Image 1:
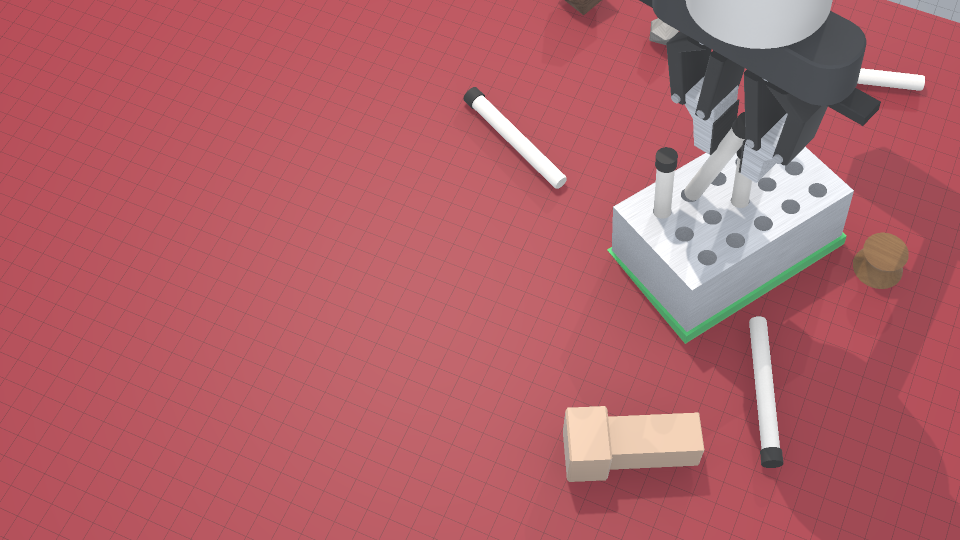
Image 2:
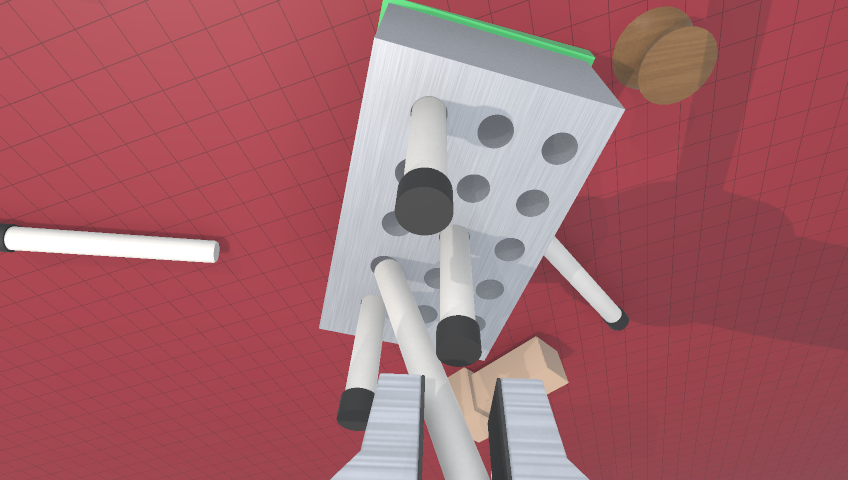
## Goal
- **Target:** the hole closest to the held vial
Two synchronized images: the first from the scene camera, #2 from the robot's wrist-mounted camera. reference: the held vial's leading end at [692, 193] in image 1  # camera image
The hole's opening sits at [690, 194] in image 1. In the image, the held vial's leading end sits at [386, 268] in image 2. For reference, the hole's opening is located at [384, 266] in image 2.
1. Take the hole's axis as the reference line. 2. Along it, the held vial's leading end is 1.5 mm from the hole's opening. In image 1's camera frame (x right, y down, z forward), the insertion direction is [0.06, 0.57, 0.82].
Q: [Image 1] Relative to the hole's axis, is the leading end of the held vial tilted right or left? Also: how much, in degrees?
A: Left, 15.9 deg
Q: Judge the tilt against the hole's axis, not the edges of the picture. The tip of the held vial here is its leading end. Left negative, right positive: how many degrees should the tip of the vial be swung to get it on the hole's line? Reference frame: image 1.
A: 15.9°
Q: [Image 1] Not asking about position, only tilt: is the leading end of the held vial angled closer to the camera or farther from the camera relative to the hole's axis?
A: Farther
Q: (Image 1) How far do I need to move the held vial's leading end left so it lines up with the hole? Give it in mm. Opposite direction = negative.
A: 1.0
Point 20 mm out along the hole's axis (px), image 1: [692, 170]
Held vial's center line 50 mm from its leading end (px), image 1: [725, 150]
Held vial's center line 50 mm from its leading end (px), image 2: [437, 400]
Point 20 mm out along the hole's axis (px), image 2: [378, 311]
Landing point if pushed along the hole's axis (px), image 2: [387, 265]
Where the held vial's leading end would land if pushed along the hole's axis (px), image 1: [691, 195]
